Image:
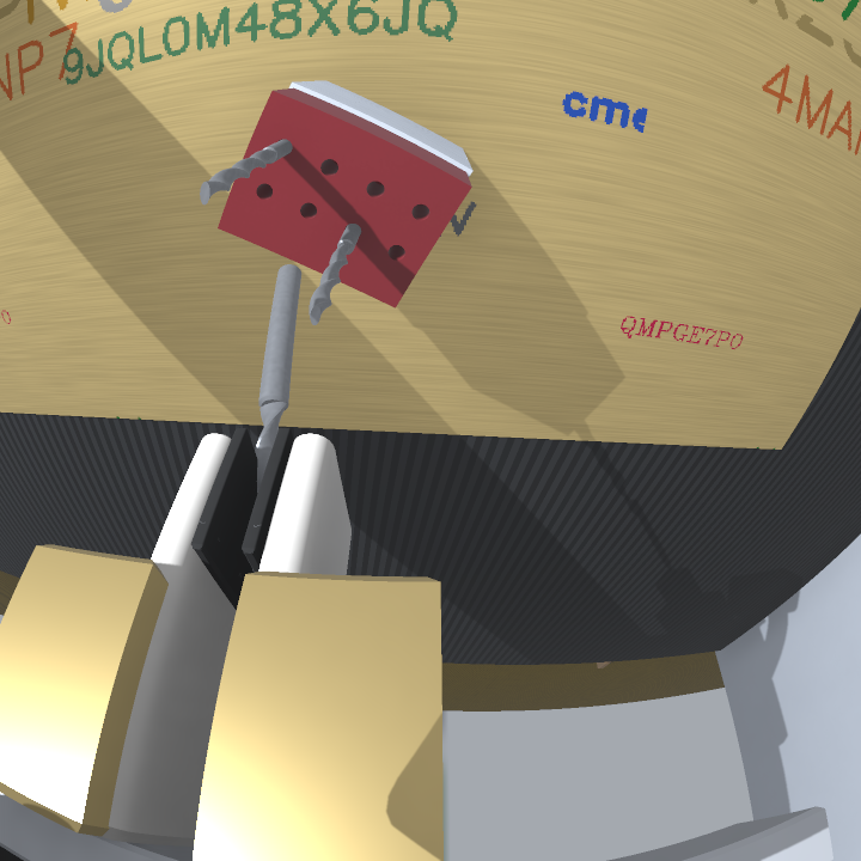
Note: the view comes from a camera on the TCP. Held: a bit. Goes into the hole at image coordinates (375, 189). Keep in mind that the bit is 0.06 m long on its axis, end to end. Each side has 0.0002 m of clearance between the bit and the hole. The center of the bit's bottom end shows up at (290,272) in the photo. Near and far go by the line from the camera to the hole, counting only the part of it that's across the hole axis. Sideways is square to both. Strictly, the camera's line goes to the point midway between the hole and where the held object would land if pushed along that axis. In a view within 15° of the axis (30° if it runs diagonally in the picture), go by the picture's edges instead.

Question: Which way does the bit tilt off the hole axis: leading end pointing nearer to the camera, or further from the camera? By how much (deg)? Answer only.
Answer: 10° nearer
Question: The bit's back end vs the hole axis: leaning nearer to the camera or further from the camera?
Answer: Further
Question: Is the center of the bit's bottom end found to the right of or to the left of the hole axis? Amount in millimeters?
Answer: 7 mm left
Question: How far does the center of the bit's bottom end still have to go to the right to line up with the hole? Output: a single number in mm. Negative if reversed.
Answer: 7
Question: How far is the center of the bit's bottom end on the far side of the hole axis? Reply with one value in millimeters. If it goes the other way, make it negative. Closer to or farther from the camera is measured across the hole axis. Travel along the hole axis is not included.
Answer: 8
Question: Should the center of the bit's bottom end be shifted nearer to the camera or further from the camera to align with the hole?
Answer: Nearer
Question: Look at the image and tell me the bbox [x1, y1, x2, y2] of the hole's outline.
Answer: [366, 181, 384, 197]
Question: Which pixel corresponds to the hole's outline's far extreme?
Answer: (371,196)
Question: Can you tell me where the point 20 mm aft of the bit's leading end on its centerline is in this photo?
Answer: (277,365)
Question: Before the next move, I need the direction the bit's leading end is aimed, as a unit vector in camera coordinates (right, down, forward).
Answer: [-0.11, -0.85, 0.52]
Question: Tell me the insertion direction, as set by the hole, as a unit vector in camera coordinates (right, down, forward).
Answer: [0.00, -0.67, 0.74]
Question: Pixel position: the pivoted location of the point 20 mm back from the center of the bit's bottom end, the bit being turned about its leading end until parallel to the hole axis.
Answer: (252,334)
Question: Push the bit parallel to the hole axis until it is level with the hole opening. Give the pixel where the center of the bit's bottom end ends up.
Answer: (335,203)
